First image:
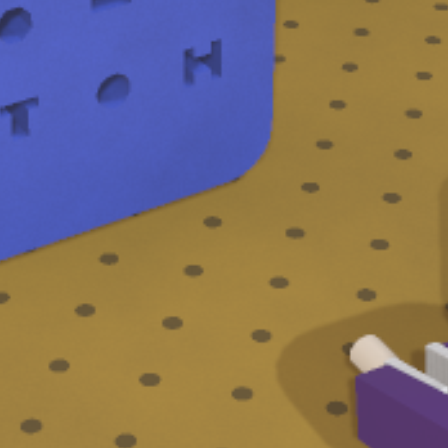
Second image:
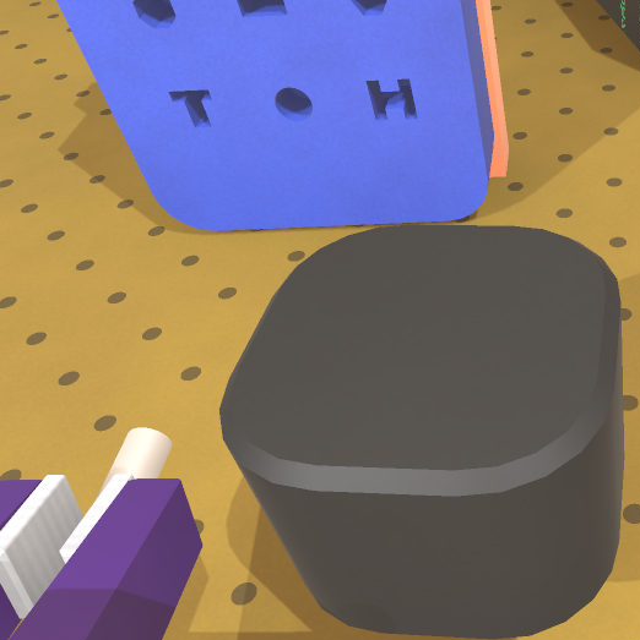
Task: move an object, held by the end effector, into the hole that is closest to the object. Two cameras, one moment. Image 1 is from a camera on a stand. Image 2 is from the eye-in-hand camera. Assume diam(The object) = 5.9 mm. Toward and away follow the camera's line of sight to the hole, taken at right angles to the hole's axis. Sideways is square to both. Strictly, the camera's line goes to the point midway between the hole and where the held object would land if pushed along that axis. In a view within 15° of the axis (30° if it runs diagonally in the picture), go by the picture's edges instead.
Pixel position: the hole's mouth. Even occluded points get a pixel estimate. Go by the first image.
(113, 91)
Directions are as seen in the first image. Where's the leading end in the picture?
(364, 349)
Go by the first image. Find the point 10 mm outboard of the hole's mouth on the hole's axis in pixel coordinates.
(138, 113)
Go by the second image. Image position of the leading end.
(150, 440)
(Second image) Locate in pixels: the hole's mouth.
(293, 104)
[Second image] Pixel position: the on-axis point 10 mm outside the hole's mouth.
(282, 128)
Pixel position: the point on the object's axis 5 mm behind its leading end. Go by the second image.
(136, 469)
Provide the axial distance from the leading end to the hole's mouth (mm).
87
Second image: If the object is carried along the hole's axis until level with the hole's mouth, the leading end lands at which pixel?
(295, 129)
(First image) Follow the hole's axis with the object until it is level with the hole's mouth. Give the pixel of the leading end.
(108, 117)
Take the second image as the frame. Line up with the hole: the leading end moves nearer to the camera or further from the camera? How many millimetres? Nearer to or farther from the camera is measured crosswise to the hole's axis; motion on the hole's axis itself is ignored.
5 mm nearer
